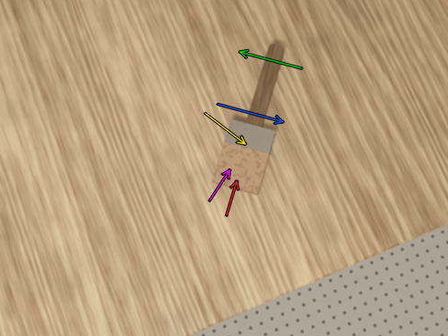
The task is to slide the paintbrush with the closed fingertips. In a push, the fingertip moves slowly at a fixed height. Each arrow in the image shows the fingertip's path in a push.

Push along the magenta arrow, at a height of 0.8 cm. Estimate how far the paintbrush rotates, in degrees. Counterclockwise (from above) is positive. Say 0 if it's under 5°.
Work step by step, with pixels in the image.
The push goes from (209, 200) to (229, 170).
In the image, it goes mostly up.
The center of mass is at (252, 130).
The push's line passes through the center of mass.
Pushing up, through the center of mass, slides it with almost no turn.
Answer: 0
